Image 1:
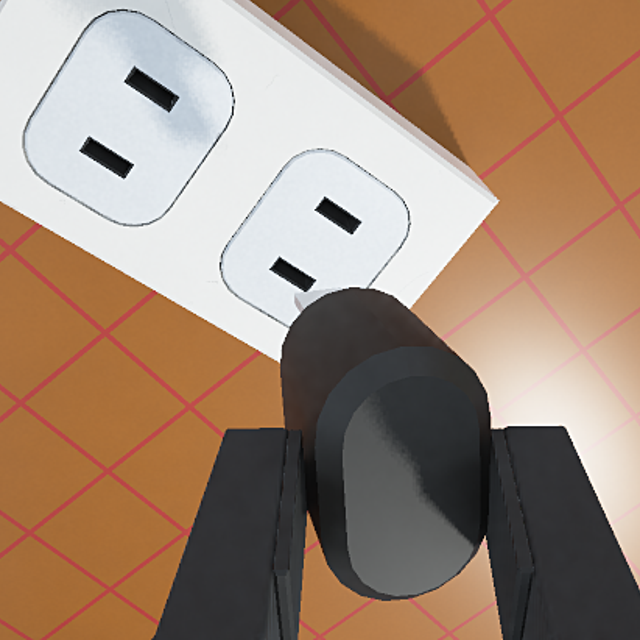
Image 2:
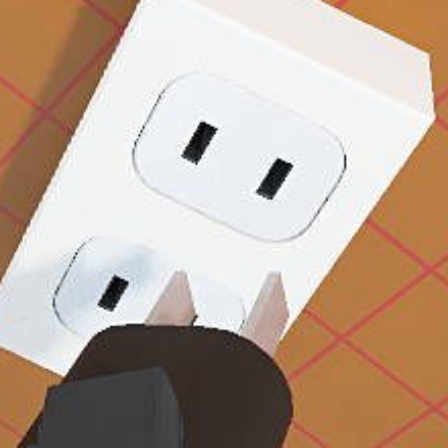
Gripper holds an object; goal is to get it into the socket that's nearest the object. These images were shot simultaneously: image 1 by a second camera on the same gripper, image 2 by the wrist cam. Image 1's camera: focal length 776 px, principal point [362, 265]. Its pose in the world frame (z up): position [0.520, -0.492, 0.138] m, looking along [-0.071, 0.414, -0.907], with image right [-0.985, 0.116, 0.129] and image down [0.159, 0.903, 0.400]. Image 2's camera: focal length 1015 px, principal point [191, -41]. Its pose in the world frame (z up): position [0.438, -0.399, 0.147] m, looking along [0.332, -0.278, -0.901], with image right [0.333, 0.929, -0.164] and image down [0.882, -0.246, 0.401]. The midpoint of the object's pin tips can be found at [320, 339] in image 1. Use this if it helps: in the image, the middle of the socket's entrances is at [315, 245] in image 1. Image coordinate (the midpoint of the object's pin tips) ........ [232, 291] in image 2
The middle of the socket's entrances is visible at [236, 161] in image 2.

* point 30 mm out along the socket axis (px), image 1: [332, 333]
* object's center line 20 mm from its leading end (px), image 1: [358, 401]
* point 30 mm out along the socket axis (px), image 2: [207, 300]
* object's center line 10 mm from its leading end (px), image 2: [207, 340]
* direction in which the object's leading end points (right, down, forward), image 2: [0.33, -0.29, 0.90]
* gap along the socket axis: 26.9 mm
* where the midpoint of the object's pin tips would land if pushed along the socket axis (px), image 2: [255, 167]
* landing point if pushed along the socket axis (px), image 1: [307, 260]

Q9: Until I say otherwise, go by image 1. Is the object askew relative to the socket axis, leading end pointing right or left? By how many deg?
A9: 9 deg left

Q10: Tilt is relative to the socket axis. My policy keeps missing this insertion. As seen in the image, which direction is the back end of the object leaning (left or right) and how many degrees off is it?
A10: Right, 9 degrees

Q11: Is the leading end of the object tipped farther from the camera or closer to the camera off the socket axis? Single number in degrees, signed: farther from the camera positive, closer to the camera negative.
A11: +8

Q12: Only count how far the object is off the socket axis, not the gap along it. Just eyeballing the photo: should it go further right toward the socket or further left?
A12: It should go further right.

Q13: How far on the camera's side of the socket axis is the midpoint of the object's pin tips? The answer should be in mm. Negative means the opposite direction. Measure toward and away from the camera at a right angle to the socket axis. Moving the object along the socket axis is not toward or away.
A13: -2.3

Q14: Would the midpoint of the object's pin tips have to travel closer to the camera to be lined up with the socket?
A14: yes

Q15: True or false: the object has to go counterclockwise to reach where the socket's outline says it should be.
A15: False.

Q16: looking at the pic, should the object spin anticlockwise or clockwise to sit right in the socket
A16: clockwise
